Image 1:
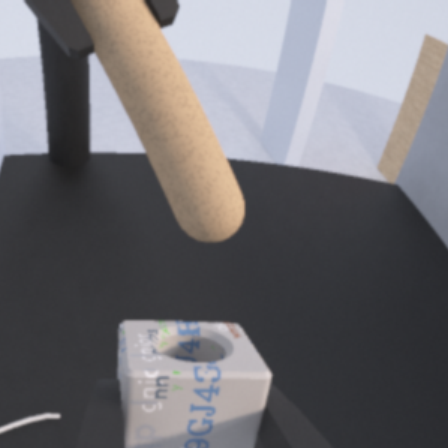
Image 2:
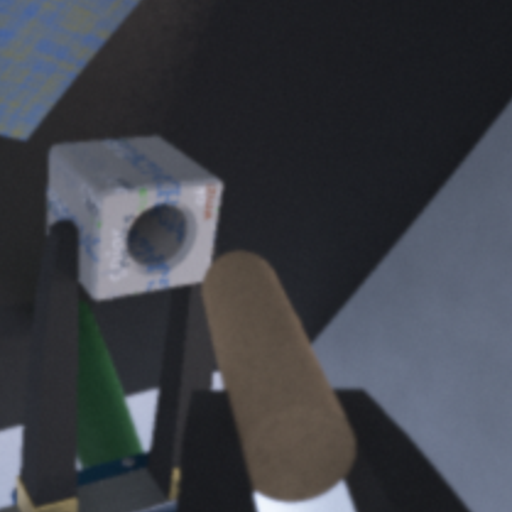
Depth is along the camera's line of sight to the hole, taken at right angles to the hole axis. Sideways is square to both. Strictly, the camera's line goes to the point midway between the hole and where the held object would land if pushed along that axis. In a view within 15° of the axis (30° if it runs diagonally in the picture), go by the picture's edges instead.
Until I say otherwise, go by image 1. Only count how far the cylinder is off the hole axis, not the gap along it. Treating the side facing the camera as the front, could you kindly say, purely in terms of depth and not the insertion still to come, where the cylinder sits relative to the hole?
Behind it
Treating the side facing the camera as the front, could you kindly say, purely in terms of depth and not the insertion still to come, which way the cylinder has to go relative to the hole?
Toward the front
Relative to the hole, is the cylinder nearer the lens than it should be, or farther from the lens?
Farther
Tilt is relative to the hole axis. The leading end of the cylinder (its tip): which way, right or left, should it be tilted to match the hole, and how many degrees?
Left, 28°
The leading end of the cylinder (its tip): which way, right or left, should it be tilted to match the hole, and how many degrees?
Left, 28°
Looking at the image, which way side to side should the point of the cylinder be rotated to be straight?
Left
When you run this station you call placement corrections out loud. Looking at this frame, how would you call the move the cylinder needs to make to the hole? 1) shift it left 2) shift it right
1
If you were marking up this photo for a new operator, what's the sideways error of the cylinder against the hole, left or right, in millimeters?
Right, 5.4 mm
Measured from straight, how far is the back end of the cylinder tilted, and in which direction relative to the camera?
3°, away from the camera
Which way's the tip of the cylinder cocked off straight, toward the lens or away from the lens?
Toward
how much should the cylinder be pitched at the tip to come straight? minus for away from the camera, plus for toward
-3°
